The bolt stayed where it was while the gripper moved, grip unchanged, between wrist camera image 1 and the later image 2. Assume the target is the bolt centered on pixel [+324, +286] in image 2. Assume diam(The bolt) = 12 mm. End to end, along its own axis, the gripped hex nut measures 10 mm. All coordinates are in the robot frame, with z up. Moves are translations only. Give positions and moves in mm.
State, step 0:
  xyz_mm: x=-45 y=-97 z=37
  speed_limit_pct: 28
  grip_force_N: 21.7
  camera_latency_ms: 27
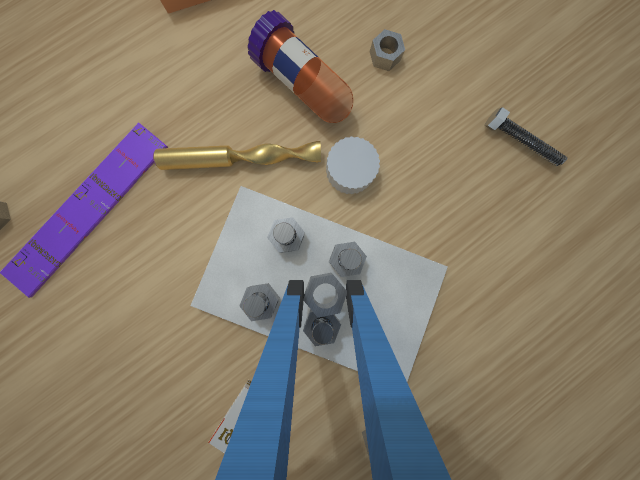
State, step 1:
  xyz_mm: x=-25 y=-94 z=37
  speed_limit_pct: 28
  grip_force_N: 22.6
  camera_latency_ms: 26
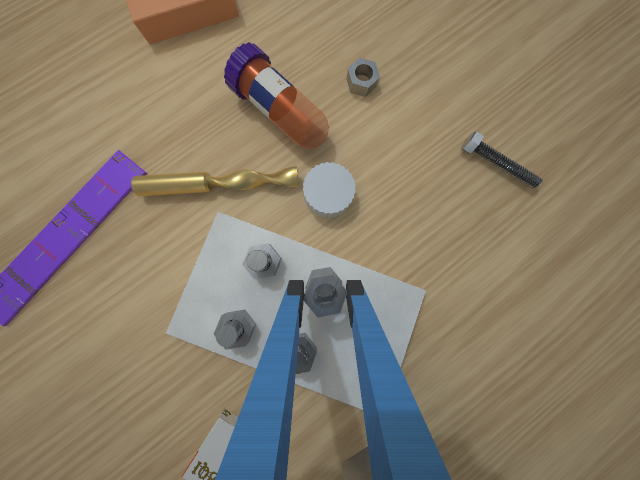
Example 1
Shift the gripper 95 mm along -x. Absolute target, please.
x=-120 y=-94 z=37

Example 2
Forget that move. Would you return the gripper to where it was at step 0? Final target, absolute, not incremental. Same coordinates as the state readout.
x=-45 y=-97 z=37
